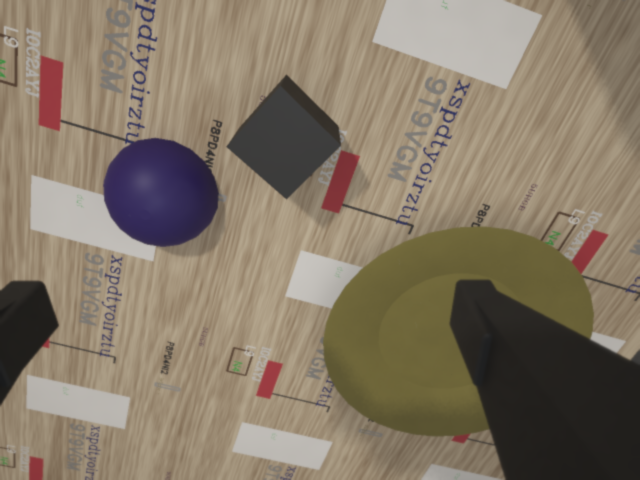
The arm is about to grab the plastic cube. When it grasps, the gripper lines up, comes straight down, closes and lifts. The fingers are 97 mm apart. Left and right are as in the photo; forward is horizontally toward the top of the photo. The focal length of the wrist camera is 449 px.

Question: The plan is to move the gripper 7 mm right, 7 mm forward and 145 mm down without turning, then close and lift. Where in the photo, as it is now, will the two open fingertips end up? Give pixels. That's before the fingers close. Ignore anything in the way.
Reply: (210, 129) and (395, 128)

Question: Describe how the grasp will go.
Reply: It's held firmly, and lifts cleanly.
